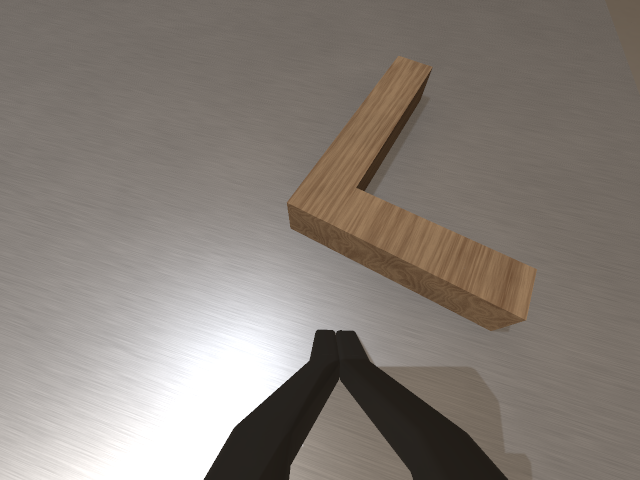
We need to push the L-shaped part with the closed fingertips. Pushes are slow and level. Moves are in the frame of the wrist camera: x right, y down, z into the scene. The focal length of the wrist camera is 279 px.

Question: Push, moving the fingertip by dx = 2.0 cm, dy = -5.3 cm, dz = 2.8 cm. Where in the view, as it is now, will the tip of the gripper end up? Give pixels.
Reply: (367, 232)

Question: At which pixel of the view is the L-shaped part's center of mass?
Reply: (385, 178)

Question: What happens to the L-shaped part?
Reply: It slides along with almost no turn.

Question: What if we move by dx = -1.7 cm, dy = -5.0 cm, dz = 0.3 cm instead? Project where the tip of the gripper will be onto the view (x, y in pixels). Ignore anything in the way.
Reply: (300, 236)
